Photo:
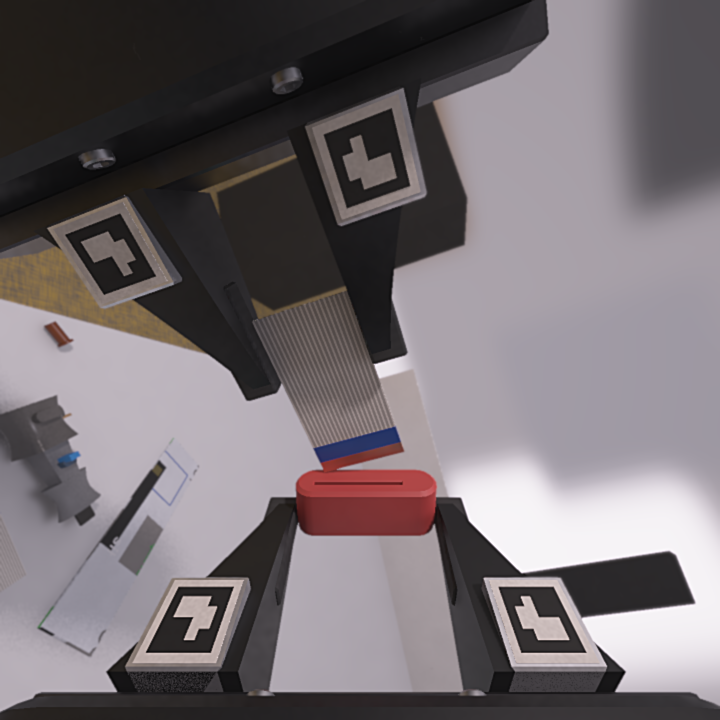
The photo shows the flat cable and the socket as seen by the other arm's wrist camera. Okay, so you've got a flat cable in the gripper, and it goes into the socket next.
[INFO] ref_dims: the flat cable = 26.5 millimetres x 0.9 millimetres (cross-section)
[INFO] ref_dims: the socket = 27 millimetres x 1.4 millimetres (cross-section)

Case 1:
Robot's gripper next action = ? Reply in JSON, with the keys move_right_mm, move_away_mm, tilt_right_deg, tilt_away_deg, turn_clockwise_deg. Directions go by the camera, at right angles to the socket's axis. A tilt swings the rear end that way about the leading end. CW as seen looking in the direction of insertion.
{"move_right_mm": -1.9, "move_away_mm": -4.6, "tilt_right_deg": 18, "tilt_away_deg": 5, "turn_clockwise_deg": -1}
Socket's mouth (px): [358, 482]
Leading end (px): [363, 461]
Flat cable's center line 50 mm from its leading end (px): [303, 316]
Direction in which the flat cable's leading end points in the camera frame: [0.31, 0.86, 0.40]
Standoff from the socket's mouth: 4 mm
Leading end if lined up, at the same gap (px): [357, 470]
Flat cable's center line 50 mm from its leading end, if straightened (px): [363, 303]
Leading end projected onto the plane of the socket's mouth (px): [363, 473]
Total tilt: 18.7°
